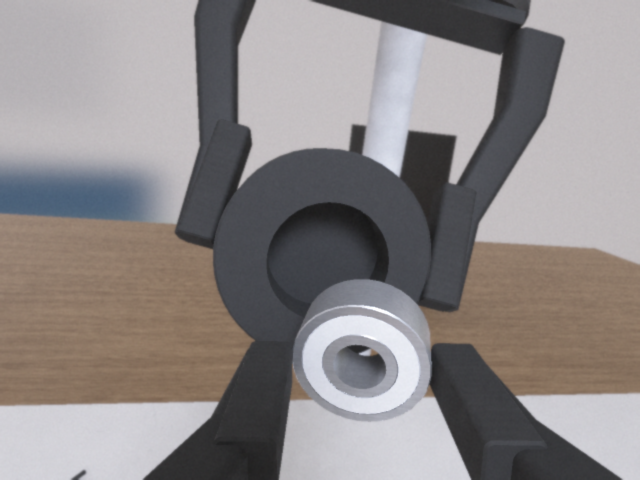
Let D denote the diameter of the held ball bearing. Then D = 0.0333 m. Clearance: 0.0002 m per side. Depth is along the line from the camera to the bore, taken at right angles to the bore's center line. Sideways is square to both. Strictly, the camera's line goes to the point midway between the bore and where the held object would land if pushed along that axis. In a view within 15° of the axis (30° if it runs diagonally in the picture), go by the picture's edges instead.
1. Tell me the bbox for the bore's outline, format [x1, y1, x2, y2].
[266, 202, 388, 321]
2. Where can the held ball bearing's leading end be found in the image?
(365, 335)
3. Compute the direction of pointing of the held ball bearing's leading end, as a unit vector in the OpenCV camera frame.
[0.20, -0.36, 0.91]
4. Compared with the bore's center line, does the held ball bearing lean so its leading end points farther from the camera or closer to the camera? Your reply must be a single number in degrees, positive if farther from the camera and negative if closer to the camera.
-1
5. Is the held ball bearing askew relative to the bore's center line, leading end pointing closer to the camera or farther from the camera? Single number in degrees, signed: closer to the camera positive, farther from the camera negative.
+1
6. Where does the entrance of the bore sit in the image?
(328, 263)
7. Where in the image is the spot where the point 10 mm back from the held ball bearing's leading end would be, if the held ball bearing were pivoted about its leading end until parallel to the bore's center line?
(373, 353)
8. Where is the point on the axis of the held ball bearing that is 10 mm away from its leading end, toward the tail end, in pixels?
(361, 358)
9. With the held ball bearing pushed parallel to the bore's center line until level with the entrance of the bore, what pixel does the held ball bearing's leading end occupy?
(359, 324)
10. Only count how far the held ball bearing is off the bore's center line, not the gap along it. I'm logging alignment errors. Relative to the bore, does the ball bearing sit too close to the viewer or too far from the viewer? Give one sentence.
It sits too far from the viewer.
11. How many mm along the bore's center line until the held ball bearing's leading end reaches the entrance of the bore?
7.8 mm
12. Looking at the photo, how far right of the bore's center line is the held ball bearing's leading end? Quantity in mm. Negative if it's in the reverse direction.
+0.6
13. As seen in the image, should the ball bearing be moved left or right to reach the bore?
Left
